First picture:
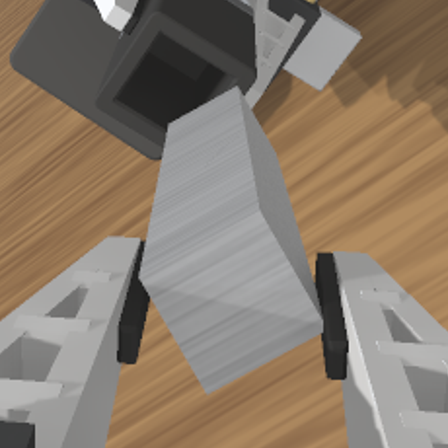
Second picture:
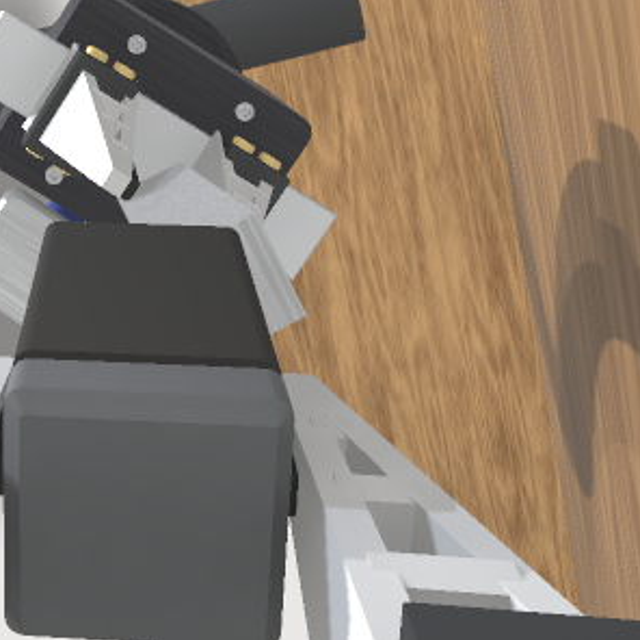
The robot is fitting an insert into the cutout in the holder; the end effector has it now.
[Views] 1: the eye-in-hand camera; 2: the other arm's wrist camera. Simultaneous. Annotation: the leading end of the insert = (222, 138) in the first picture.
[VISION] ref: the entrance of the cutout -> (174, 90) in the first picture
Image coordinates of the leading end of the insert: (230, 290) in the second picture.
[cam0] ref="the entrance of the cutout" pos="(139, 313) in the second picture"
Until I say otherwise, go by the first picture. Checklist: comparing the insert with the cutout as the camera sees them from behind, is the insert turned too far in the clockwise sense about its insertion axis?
Yes

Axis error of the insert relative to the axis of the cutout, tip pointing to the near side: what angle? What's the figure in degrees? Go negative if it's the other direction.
-12.7

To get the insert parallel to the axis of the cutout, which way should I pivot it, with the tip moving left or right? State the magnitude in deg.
right, 0.8°

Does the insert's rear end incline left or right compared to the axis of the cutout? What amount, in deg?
right, 0.8°

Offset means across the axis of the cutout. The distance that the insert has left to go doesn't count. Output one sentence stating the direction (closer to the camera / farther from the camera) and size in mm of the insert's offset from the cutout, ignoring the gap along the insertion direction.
The insert is 6 mm farther from the camera.

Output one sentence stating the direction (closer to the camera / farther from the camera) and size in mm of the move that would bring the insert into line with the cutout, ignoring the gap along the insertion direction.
Move it 6 mm closer to the camera.

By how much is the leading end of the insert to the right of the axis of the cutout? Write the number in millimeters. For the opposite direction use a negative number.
10

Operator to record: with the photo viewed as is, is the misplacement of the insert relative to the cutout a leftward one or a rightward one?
Rightward

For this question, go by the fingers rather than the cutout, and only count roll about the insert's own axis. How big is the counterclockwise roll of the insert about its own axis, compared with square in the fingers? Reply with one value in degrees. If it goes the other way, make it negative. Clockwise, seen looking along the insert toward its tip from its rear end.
31.9
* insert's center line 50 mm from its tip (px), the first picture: (229, 237)
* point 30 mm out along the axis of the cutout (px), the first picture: (160, 165)
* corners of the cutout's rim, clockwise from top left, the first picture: (161, 34), (234, 79), (187, 144), (115, 100)
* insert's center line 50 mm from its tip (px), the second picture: (177, 226)
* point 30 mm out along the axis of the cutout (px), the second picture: (137, 227)
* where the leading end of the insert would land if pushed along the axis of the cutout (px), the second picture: (235, 310)
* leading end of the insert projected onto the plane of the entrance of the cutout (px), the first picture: (223, 125)
